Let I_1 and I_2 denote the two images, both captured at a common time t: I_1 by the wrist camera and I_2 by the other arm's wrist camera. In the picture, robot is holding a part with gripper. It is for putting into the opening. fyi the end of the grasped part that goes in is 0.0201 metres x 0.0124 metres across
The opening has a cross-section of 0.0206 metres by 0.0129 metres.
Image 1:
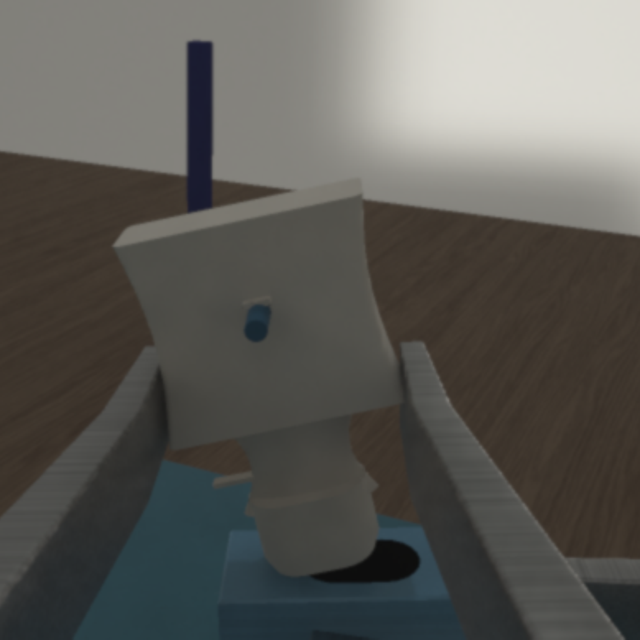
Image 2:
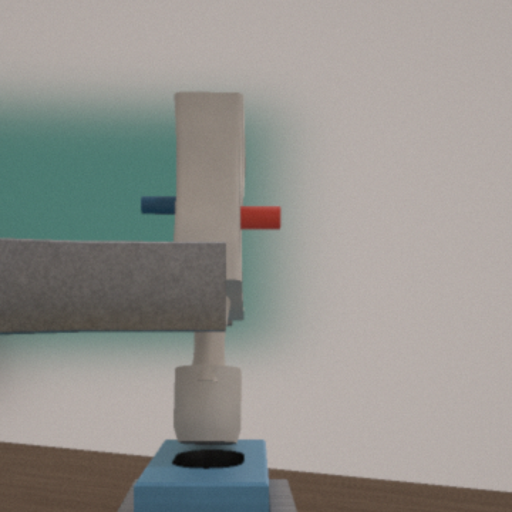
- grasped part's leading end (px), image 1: (324, 553)
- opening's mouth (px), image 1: (360, 560)
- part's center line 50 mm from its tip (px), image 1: (257, 281)
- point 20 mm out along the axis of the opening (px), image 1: (359, 454)
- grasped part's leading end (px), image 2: (207, 443)
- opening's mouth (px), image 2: (209, 458)
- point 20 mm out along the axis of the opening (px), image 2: (209, 348)
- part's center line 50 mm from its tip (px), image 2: (212, 190)
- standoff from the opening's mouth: 1.9 mm
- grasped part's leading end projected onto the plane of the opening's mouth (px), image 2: (207, 453)
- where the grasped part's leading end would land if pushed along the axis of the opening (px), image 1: (324, 563)
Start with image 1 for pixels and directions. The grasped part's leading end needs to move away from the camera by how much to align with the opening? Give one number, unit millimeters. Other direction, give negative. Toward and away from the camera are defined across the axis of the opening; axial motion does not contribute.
0.6
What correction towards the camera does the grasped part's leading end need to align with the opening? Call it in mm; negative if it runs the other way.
-0.6
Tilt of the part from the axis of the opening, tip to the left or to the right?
right
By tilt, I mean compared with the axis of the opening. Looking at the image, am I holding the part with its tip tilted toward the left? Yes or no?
No
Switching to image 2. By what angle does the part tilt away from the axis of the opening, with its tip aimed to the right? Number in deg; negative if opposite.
-1
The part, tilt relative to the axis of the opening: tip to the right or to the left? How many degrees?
left, 1°
